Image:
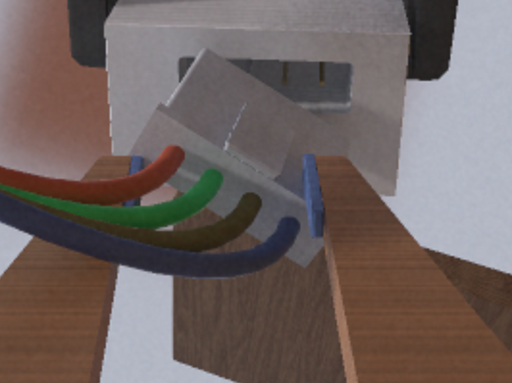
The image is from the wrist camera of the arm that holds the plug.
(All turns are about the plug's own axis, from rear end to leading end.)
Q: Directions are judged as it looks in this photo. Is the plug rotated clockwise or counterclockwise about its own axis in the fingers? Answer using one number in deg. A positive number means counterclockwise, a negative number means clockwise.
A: -30

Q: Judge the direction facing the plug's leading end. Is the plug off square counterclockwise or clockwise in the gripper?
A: counterclockwise

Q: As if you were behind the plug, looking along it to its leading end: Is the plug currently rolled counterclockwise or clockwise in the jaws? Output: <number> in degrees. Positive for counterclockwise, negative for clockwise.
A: -30
